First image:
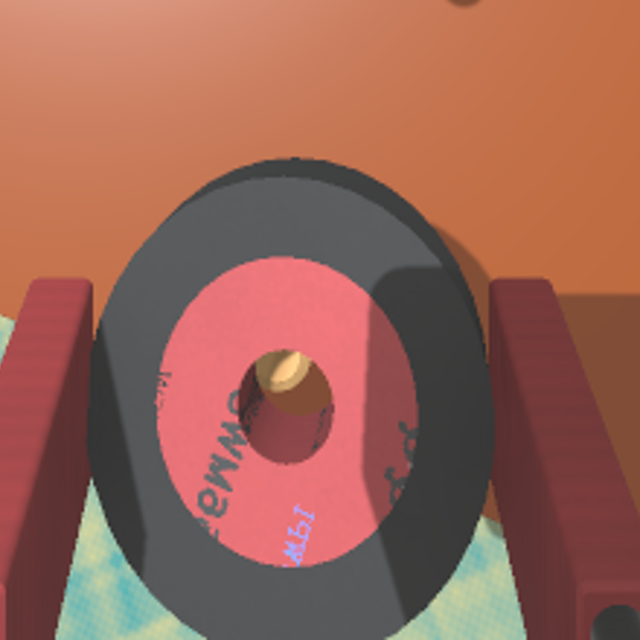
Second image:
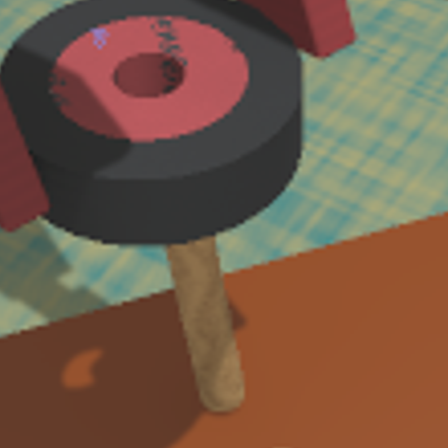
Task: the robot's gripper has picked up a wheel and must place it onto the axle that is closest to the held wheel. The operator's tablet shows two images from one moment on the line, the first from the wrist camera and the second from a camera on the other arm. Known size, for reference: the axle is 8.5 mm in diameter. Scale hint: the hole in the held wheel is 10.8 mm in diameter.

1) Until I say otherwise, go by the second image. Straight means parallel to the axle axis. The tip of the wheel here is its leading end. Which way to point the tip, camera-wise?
Away from the camera.

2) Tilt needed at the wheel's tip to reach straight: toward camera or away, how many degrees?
Away, 2°

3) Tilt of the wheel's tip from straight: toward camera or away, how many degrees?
Toward, 2°

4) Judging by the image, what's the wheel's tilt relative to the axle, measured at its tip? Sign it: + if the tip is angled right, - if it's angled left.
-6°

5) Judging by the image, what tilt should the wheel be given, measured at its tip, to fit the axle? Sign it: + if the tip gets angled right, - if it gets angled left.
6°

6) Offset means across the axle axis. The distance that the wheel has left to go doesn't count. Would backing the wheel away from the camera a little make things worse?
No

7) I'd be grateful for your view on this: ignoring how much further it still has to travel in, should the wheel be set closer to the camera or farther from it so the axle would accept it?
farther

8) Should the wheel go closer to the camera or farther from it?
Farther

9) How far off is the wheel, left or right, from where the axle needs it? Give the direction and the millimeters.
2 mm left
